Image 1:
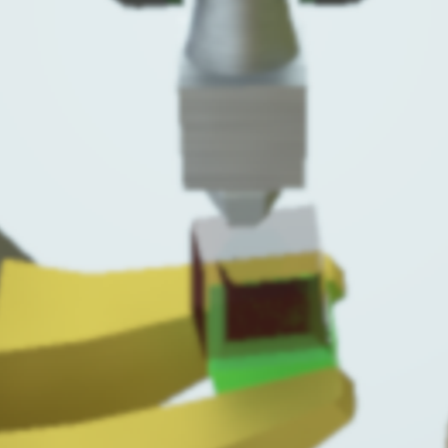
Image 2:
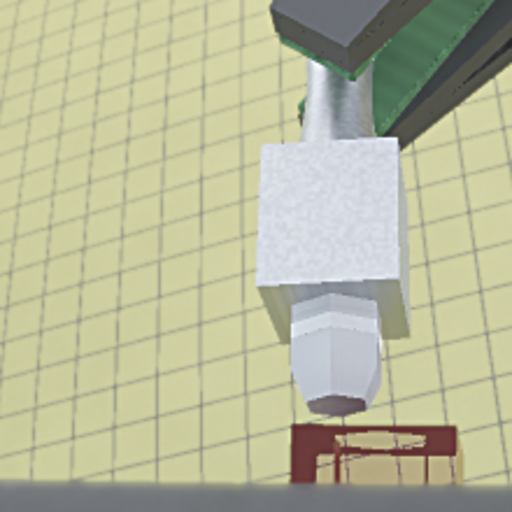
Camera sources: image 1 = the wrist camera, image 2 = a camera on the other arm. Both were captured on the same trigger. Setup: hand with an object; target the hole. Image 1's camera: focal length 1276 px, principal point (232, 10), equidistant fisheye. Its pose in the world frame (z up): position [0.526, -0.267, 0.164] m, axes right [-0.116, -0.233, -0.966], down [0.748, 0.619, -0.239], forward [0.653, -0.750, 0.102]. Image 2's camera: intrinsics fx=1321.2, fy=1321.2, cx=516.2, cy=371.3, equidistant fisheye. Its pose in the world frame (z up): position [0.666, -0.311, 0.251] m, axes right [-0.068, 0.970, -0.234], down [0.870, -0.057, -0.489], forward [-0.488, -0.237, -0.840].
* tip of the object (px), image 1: (244, 211)
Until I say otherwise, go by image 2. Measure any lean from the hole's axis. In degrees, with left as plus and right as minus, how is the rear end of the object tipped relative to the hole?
+2°
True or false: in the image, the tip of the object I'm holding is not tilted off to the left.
True
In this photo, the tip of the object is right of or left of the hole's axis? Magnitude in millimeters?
left, 3 mm
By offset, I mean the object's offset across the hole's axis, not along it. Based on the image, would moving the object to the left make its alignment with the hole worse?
Yes
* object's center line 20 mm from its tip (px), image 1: (242, 46)
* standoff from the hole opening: 3 mm
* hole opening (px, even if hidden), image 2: (382, 440)
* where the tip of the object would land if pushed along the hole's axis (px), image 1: (248, 229)
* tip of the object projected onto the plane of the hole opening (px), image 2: (335, 439)
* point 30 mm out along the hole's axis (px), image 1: (200, 12)
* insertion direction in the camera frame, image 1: [0.16, 0.79, 0.60]
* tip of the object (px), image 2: (336, 406)
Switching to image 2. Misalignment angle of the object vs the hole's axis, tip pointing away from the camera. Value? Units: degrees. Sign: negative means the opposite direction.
-8
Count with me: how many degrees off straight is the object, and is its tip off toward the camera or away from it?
8 degrees, toward the camera.
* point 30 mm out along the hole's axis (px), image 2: (393, 74)
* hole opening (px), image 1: (254, 254)
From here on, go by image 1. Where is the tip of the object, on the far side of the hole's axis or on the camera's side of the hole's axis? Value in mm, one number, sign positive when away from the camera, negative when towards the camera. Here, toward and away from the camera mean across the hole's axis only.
3
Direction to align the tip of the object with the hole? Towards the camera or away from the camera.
towards
